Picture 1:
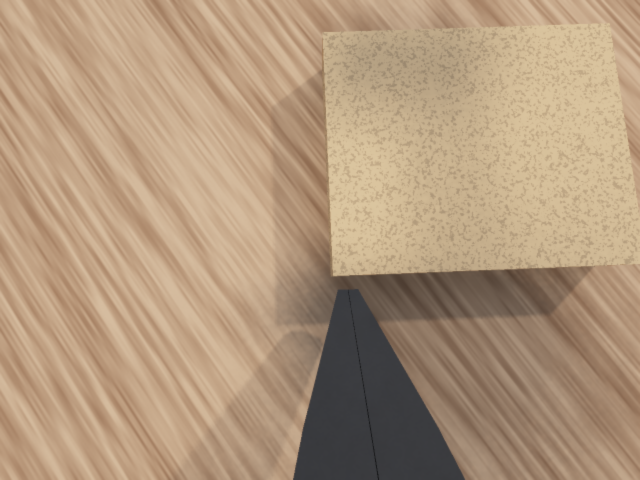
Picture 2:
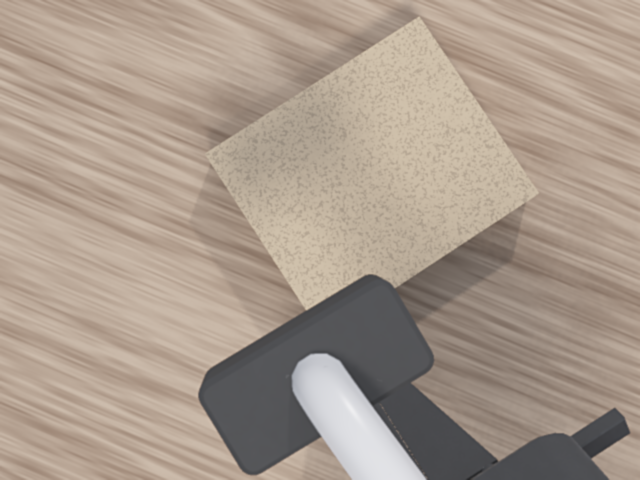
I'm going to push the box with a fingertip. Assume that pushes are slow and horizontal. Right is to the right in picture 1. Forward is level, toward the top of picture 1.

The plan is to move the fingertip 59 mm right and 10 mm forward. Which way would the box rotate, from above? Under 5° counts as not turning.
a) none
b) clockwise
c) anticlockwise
a
